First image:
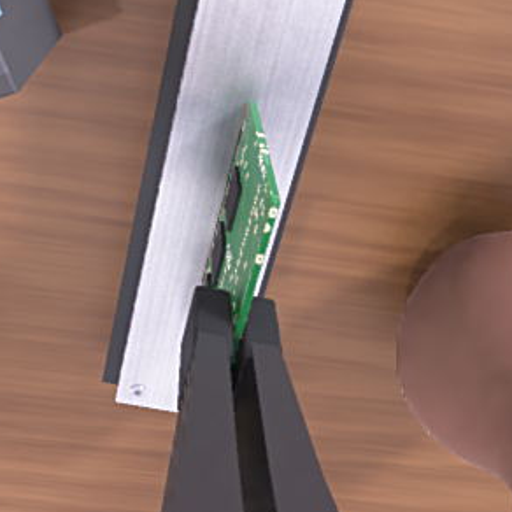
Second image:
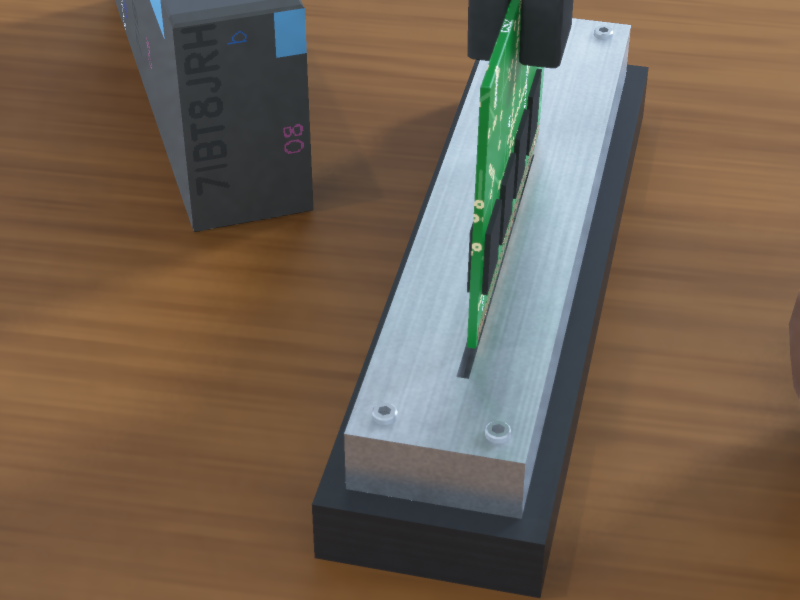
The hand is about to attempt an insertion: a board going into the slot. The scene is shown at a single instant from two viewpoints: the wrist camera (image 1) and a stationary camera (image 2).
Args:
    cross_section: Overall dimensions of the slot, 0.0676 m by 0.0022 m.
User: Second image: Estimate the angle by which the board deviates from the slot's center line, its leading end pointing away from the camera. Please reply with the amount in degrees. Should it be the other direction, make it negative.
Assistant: 0

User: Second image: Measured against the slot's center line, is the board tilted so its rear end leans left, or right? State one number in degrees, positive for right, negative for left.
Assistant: 1

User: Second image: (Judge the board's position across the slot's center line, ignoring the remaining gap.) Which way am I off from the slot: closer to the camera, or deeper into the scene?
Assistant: Deeper into the scene.

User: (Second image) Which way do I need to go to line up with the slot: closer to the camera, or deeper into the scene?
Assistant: Closer to the camera.
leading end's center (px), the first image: [219, 230]
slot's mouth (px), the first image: [212, 255]
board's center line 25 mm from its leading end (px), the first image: [222, 283]
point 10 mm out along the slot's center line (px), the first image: [213, 275]
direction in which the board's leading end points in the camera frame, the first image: [-0.02, -0.47, 0.88]
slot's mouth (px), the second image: [498, 256]
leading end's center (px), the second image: [505, 232]
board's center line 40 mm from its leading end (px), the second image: [518, 50]
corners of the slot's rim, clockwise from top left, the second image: [523, 155], [533, 156], [469, 376], [457, 374]
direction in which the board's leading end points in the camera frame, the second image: [-0.01, 0.76, 0.65]
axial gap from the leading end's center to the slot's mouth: 0.2 mm
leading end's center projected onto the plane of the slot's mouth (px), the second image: [505, 233]
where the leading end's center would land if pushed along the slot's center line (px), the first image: [219, 230]

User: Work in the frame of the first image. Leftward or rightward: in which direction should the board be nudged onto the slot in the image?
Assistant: Leftward

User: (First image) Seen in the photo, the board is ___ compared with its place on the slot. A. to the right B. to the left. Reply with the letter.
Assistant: A
